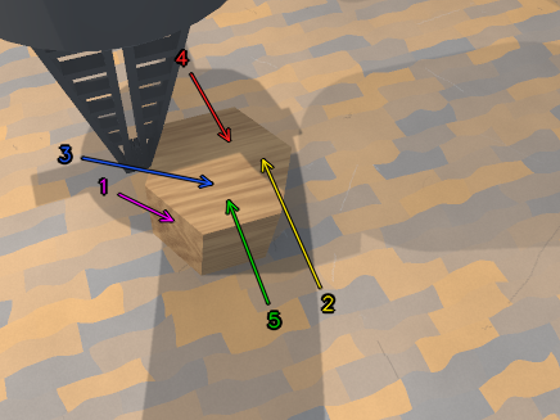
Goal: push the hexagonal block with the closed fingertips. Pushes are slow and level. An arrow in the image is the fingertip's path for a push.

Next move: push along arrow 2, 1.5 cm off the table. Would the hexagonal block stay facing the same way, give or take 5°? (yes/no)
no

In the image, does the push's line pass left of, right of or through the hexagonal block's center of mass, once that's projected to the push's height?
Right of it

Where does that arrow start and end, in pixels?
From (320, 287) to (263, 160)
